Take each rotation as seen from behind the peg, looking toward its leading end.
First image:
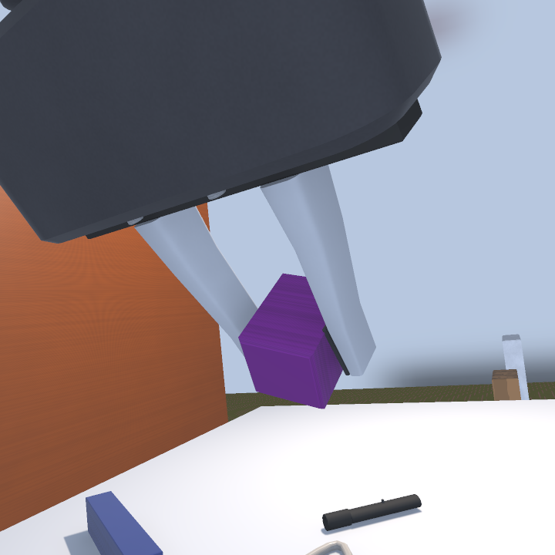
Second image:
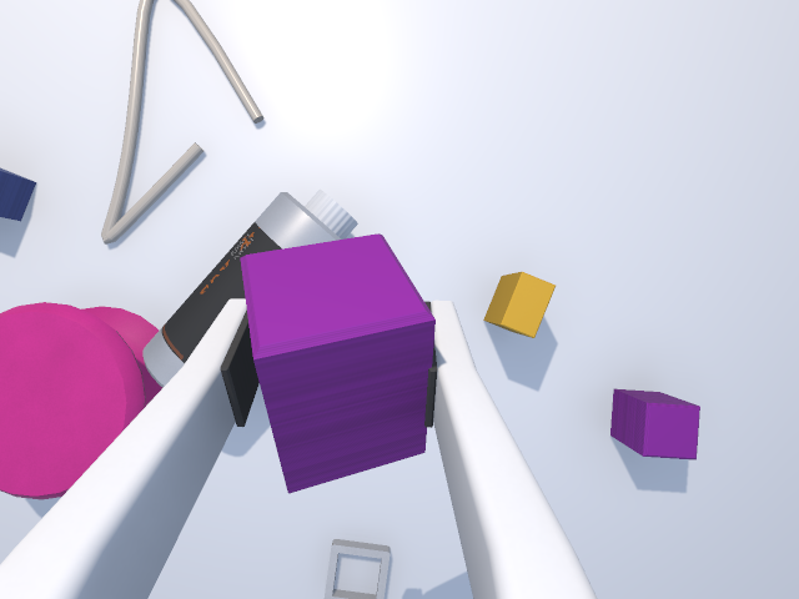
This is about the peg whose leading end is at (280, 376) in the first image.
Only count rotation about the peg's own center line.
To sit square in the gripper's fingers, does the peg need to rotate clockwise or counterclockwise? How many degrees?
19 deg clockwise
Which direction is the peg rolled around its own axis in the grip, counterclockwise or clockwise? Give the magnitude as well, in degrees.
19 deg counterclockwise
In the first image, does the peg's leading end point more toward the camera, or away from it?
Toward
